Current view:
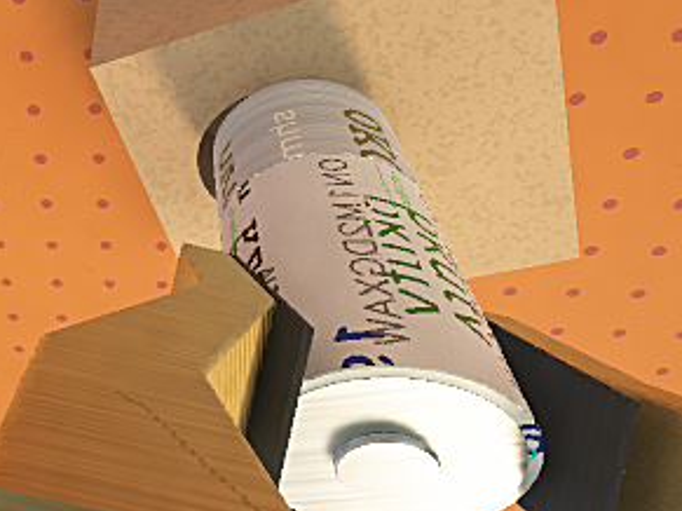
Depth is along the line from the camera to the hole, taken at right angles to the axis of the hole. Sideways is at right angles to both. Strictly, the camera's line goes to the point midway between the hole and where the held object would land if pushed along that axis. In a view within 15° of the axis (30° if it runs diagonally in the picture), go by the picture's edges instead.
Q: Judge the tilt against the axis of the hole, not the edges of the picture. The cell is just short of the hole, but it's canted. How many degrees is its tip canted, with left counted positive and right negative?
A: -2°
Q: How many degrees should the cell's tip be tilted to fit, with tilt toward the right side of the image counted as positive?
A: -2°
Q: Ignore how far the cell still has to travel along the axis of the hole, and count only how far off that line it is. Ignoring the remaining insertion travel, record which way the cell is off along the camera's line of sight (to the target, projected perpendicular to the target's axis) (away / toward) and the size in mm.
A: Toward, 3.3 mm
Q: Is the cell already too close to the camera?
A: Yes
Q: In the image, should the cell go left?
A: Yes
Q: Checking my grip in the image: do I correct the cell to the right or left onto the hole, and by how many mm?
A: Left, 3.6 mm
